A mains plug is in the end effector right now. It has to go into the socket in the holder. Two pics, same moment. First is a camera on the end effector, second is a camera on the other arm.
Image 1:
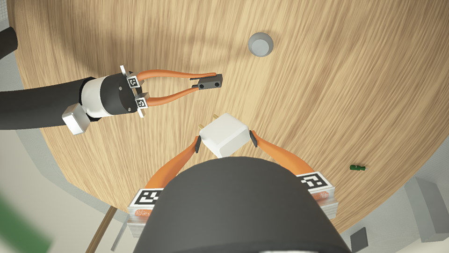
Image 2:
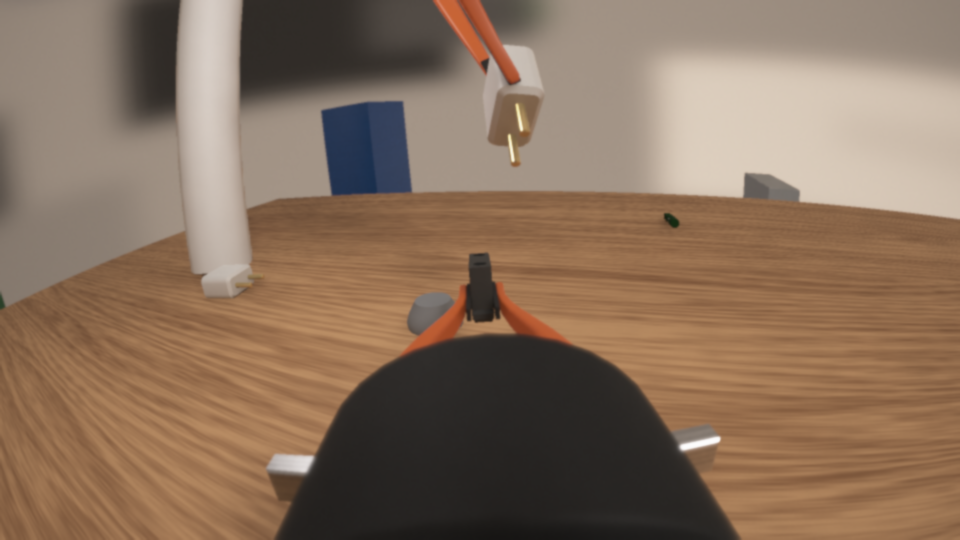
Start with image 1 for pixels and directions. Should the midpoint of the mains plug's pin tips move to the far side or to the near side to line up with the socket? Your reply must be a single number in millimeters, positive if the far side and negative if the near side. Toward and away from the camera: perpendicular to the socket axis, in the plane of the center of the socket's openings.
-18
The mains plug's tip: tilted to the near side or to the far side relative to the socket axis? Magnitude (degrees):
far side, 19°
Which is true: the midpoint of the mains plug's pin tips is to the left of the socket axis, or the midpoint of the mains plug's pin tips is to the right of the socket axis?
right
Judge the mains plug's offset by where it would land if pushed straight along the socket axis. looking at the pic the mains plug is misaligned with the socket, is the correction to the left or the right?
to the left
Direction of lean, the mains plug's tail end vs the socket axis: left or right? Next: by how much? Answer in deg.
right, 34°
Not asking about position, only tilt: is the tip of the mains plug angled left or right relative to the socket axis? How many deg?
left, 34°
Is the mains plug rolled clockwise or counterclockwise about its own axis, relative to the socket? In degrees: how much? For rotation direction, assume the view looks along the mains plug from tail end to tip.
counterclockwise, 9°
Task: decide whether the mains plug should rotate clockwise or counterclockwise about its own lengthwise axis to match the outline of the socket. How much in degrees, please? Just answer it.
clockwise, 9°
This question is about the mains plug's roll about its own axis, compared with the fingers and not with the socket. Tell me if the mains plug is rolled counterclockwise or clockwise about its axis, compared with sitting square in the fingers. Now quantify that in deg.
counterclockwise, 14°
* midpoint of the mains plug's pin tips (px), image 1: (207, 120)
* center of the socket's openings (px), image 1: (209, 85)
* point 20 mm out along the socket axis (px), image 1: (206, 93)
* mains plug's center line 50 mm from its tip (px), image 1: (234, 143)
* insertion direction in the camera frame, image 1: [0.09, -0.60, 0.79]
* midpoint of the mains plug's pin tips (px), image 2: (520, 150)
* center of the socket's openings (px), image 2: (479, 259)
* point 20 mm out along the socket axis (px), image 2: (475, 211)
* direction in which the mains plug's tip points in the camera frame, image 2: [0.06, 0.89, -0.45]
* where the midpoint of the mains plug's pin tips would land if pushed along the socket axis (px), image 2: (526, 255)
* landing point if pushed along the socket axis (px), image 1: (212, 99)
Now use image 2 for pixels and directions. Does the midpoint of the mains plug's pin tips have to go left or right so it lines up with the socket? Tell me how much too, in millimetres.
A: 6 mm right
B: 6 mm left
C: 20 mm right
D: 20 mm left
D
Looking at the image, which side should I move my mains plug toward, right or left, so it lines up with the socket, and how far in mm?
Left, 20 mm
